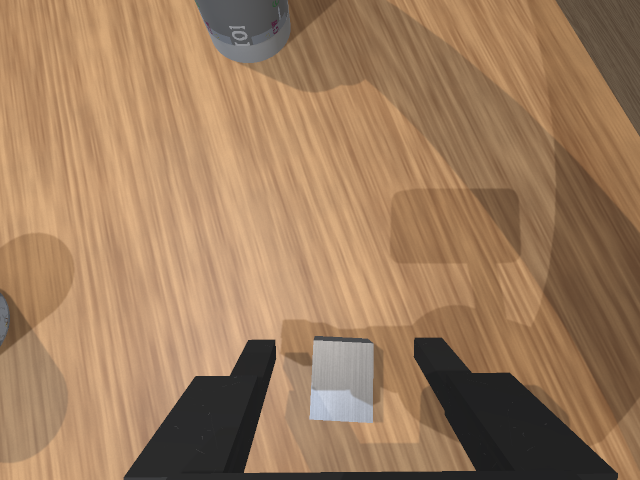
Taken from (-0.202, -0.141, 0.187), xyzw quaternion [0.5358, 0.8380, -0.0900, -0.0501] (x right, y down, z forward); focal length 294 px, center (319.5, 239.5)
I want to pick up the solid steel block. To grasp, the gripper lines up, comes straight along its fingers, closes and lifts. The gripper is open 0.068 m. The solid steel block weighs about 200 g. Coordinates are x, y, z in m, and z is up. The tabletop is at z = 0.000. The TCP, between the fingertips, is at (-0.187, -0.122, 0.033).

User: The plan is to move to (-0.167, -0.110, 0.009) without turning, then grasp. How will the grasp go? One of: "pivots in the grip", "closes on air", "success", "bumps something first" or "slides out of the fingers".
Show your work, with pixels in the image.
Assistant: Open fingertips: (286, 384) and (408, 383)
Their height above the table: 0.009 m
Way in: clear.
The fingers overlap it by 0.015 m from their tips.
Width at the pads: 0.032 m
Once gripped, the pads press on it head-on.
Weight: about 200 g
Center of mass: (341, 375)
The pads can hold that.
Answer: success
